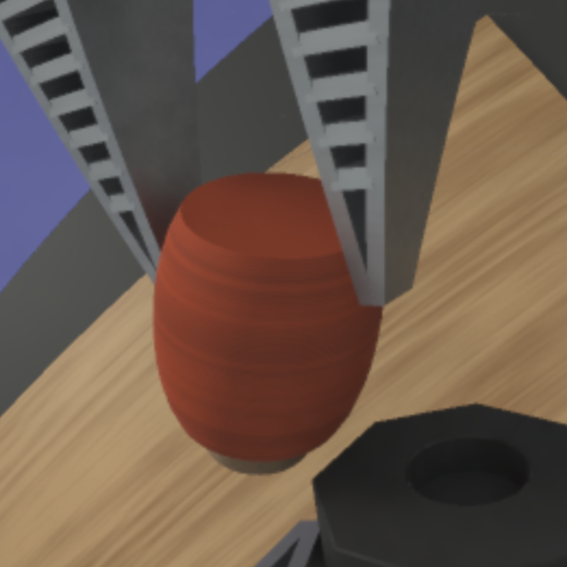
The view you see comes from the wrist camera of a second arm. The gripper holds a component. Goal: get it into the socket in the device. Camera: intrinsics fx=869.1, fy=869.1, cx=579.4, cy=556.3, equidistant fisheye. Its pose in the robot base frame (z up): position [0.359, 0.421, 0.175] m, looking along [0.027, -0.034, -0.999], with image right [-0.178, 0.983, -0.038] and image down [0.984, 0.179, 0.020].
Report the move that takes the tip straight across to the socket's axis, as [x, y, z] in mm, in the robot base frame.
[-2.5, 31.1, 0.0]
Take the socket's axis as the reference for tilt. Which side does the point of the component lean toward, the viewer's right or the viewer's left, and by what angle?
The viewer's left, 12°
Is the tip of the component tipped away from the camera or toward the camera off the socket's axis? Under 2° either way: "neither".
away
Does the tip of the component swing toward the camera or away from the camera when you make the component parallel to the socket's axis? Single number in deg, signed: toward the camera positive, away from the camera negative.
+10
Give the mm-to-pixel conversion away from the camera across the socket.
4.1
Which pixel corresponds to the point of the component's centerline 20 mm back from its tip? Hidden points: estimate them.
(266, 321)
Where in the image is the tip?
(257, 438)
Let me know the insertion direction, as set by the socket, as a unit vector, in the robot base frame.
[0.78, 0.06, -0.62]
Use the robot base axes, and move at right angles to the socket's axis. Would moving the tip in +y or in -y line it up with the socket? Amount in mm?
+y, 31.1 mm
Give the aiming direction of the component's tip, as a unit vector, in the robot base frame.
[0.73, -0.19, -0.66]
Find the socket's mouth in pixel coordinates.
(468, 468)
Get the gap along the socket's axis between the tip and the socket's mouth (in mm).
2.1 mm
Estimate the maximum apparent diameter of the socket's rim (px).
122 px
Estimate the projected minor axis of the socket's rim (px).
68 px
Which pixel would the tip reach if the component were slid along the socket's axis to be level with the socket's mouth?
(260, 451)
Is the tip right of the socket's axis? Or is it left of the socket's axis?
left
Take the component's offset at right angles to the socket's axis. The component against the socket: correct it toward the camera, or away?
toward the camera
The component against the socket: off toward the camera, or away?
away
